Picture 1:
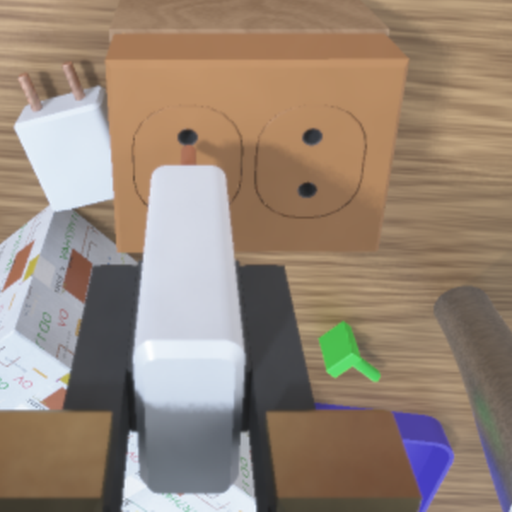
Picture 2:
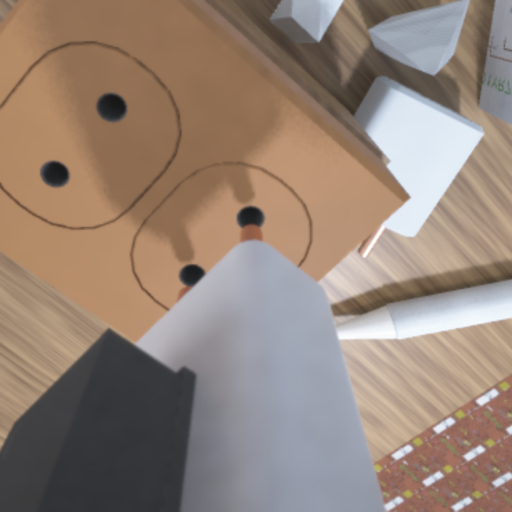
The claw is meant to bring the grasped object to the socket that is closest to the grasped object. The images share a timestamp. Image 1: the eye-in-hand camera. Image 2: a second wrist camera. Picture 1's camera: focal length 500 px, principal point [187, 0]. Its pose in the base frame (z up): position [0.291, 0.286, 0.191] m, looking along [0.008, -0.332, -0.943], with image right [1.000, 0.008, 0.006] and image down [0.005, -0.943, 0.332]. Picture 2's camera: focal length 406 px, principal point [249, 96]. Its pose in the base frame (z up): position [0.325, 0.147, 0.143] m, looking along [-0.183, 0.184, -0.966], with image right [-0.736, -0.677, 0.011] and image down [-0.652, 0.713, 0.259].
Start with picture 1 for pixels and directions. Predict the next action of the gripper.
It's lined up and straight, so push it straight in.
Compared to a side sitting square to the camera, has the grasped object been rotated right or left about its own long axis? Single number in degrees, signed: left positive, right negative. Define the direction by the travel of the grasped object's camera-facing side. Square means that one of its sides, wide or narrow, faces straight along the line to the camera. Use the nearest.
0
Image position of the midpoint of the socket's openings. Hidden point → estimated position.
[187, 164]
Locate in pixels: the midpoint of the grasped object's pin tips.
[188, 178]
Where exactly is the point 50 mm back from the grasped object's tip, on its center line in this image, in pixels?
[188, 351]
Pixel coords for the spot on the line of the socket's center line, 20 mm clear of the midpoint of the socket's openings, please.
[188, 213]
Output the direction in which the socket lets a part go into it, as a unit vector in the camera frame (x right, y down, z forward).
[-0.01, -0.33, 0.94]
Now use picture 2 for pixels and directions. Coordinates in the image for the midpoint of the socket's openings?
[221, 247]
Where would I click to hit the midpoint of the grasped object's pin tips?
[219, 264]
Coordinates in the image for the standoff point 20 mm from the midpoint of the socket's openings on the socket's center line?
[214, 321]
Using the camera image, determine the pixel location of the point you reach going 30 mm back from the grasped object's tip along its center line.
[206, 416]
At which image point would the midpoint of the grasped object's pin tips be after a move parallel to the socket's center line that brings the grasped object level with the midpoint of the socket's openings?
[221, 246]
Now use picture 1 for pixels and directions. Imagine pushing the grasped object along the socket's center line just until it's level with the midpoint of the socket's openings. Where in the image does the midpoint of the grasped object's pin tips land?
[188, 165]
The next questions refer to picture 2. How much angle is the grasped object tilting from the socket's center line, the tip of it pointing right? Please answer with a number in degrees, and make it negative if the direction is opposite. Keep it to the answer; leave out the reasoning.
0
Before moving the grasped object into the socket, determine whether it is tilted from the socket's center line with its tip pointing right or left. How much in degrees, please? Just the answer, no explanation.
0°
